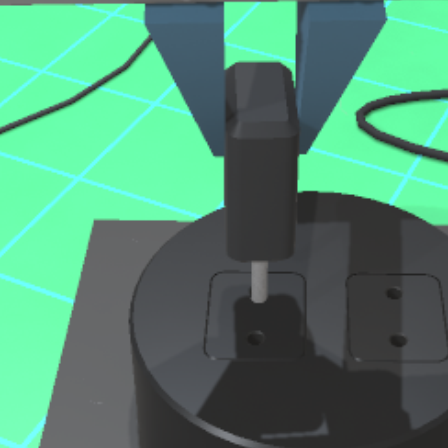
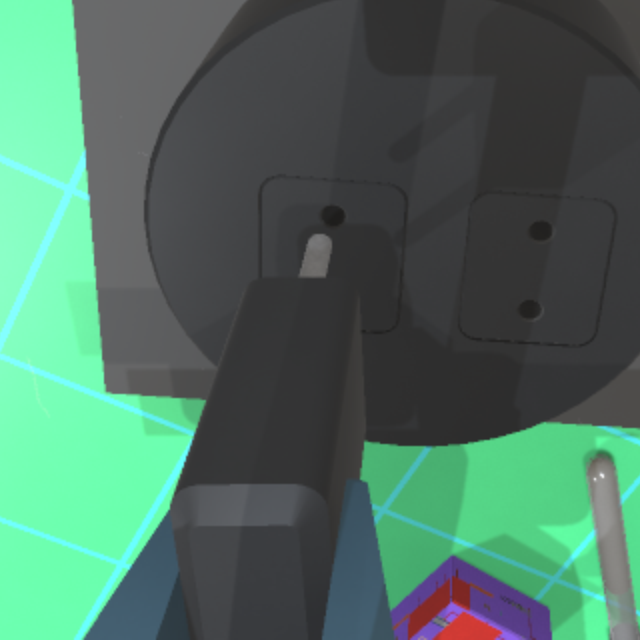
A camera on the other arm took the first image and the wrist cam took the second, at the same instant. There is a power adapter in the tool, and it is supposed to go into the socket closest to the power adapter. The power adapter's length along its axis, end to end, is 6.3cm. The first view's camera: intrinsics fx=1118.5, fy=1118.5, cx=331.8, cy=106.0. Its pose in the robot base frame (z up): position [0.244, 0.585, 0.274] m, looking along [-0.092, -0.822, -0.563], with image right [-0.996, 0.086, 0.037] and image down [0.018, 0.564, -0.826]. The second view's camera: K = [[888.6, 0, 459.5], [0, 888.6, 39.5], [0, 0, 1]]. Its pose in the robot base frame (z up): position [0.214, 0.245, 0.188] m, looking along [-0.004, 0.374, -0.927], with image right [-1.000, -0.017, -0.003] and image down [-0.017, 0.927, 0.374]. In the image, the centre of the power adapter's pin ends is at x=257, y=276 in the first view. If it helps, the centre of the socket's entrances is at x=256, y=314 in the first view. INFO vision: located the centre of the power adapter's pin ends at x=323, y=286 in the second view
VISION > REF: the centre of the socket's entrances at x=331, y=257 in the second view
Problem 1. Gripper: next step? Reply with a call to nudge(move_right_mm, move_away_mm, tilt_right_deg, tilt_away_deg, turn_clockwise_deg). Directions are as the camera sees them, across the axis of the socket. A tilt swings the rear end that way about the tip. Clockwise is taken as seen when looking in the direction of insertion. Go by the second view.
nudge(0.3, 2.6, -1, 1, 5)
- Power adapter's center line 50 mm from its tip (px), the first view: x=259, y=131
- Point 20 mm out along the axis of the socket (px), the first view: x=256, y=262
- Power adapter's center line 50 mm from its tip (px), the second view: x=273, y=521
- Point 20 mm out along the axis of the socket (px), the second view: x=316, y=325
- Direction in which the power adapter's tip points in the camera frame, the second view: [-0.01, -0.36, 0.93]
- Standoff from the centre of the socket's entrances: 12.4 mm
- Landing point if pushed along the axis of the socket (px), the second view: x=332, y=246
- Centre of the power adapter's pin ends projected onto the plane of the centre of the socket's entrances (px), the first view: x=257, y=307

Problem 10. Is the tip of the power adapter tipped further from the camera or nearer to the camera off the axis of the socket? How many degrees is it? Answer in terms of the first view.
Nearer, 1°

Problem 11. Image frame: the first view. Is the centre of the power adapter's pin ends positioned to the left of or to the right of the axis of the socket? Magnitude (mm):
Right, 0.2 mm
